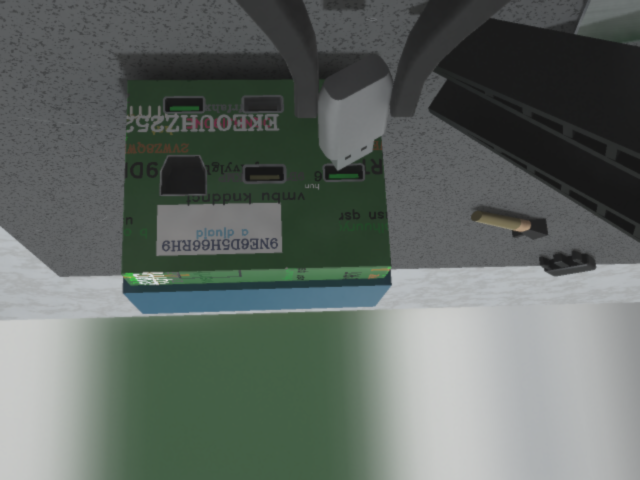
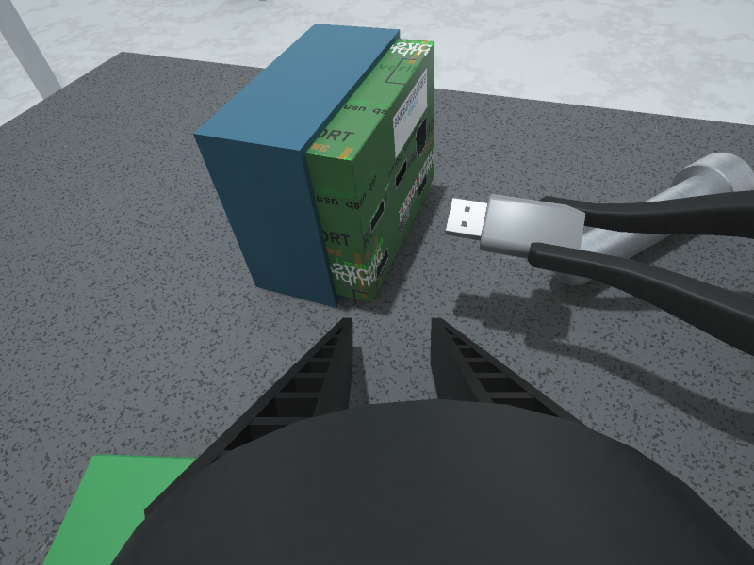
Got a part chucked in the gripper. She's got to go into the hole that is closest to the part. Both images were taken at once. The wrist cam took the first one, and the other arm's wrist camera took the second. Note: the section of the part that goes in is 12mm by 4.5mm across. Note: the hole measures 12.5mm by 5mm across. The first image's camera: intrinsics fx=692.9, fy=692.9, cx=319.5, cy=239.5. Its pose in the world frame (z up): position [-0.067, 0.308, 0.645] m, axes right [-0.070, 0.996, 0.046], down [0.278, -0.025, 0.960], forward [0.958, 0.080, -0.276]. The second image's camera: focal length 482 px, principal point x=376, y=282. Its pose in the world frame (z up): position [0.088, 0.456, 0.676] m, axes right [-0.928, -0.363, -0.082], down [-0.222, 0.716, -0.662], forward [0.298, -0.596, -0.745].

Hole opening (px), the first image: x=343, y=172
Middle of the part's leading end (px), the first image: x=351, y=155
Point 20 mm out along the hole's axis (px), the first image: x=350, y=147
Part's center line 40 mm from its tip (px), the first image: x=356, y=82
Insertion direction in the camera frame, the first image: [-0.07, 0.28, 0.96]
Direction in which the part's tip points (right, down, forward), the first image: [0.01, 0.31, 0.95]
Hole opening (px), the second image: x=377, y=215
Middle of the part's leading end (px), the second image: x=448, y=216
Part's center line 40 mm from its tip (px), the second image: x=572, y=236
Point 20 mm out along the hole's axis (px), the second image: x=430, y=225
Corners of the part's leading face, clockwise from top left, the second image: x=452, y=197, x=452, y=202, x=445, y=235, x=445, y=230
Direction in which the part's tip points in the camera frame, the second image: [-0.96, -0.19, 0.22]
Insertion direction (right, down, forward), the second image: [-0.93, -0.22, 0.30]
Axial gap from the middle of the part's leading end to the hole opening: 26 mm
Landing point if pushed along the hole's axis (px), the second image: x=377, y=203
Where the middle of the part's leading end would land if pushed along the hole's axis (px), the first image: x=342, y=187
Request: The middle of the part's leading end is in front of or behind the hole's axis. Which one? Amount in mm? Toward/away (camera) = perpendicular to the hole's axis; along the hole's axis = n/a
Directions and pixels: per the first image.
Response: In front, 5 mm
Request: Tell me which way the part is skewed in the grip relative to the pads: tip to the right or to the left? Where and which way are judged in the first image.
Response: Right
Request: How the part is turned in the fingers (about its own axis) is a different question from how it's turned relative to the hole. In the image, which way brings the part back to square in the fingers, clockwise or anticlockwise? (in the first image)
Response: clockwise
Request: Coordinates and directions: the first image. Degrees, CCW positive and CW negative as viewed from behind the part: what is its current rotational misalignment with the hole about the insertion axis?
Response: 28°
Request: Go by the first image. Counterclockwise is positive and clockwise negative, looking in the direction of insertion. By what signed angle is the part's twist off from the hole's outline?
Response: +28°
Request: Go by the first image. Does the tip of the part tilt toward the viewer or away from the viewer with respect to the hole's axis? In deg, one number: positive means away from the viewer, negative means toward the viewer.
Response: -1
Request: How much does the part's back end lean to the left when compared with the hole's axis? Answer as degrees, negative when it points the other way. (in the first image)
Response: 5
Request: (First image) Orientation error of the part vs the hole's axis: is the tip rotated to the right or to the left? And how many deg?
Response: Right, 5°
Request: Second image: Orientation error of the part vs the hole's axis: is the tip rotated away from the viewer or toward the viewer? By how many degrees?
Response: Toward, 5°
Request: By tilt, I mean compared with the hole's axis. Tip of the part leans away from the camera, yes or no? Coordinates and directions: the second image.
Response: No
